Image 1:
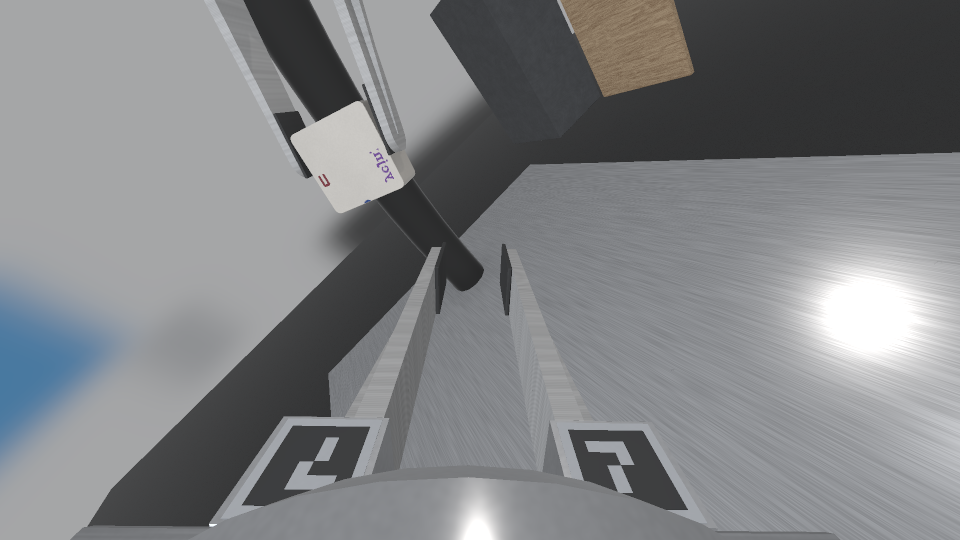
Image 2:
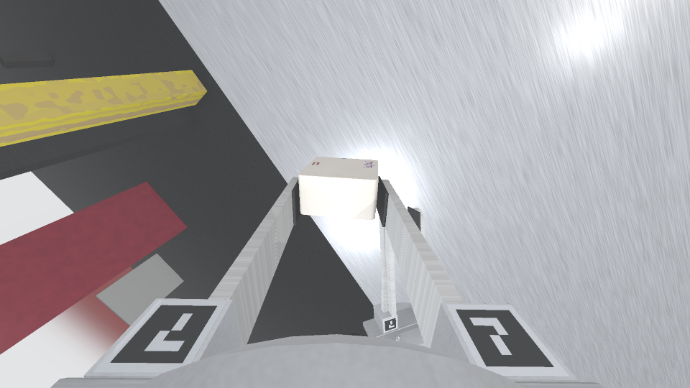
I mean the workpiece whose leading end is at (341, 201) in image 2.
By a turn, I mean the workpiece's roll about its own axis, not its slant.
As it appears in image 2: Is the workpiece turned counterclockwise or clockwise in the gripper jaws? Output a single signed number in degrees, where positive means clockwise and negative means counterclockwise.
8
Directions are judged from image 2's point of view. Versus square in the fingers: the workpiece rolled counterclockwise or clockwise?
clockwise
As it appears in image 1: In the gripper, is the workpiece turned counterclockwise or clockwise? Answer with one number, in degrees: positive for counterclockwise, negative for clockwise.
8
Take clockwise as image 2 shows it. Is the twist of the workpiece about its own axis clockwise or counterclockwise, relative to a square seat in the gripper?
clockwise
